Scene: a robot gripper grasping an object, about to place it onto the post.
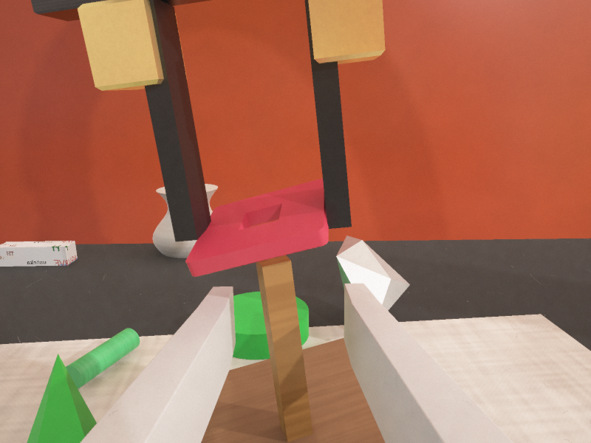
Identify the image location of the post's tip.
[272, 259]
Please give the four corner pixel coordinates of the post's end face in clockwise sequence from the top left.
[255, 257], [282, 251], [291, 260], [262, 267]
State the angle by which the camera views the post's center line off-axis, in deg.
70
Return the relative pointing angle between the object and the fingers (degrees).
13
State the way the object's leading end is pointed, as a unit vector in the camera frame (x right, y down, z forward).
[0.29, 0.87, 0.39]
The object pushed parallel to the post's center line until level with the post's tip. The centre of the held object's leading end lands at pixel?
[270, 259]
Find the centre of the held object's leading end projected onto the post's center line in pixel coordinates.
[268, 229]
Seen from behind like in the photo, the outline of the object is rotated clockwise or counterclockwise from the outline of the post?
clockwise
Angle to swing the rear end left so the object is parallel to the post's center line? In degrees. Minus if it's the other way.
-11
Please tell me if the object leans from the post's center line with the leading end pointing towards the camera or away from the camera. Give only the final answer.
Away
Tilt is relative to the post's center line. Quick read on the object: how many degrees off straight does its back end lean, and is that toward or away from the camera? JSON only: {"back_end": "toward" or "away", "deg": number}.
{"back_end": "toward", "deg": 7}
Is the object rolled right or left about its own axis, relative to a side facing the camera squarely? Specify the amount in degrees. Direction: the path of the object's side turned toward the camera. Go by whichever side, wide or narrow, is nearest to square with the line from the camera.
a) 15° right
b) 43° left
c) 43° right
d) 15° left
d
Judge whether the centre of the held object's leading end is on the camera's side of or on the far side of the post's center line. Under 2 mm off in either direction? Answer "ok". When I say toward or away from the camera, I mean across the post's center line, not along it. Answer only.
ok
